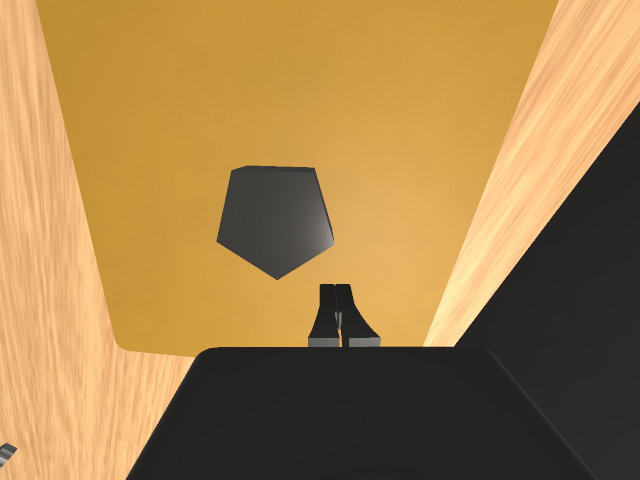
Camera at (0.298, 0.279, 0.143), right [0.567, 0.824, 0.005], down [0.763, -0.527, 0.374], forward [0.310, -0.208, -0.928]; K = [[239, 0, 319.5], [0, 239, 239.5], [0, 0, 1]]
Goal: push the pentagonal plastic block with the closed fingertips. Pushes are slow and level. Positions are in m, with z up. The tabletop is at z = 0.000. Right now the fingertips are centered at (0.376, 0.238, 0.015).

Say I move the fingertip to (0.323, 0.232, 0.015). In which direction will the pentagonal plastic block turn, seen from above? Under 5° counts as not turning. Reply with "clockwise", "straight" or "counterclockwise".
clockwise

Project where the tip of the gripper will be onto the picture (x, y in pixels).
(275, 233)
